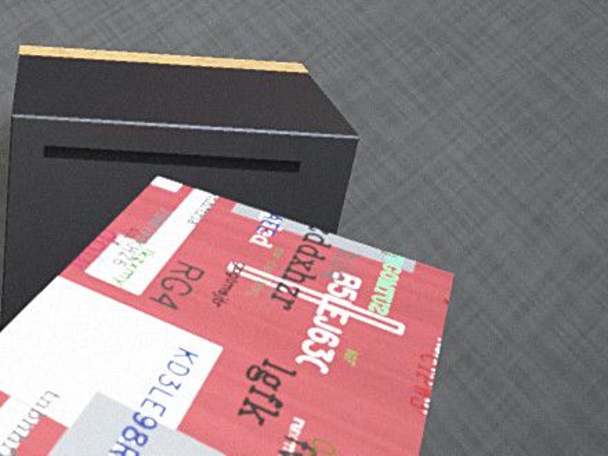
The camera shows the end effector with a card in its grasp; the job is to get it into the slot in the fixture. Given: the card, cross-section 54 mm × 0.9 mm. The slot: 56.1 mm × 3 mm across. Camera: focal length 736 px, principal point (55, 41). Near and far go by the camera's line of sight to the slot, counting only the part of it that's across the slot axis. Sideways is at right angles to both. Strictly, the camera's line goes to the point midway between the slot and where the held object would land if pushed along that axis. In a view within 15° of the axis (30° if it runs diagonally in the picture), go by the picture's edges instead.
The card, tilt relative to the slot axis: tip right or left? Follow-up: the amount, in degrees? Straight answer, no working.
right, 29°
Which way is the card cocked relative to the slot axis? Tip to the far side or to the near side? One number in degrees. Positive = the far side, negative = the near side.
15
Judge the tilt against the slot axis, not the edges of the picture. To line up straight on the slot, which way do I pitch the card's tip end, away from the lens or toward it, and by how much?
Toward the lens, 15°
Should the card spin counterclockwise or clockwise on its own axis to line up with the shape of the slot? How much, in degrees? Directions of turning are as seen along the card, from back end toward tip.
clockwise, 2°
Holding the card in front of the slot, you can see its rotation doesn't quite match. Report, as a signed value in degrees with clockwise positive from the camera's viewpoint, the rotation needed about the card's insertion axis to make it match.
+2 degrees
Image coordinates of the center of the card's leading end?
(291, 222)
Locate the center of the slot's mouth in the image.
(172, 159)
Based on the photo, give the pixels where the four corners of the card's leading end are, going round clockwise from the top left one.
(164, 178), (444, 270), (443, 274), (164, 182)
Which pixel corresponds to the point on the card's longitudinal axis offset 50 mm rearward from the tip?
(184, 402)
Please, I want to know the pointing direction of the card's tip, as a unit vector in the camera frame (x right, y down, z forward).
[0.54, -0.28, 0.80]
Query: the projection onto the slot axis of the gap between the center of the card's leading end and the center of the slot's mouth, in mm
25.0 mm
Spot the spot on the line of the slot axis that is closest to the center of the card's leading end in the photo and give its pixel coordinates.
(191, 226)
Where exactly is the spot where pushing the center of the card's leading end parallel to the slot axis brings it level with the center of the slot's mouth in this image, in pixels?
(257, 155)
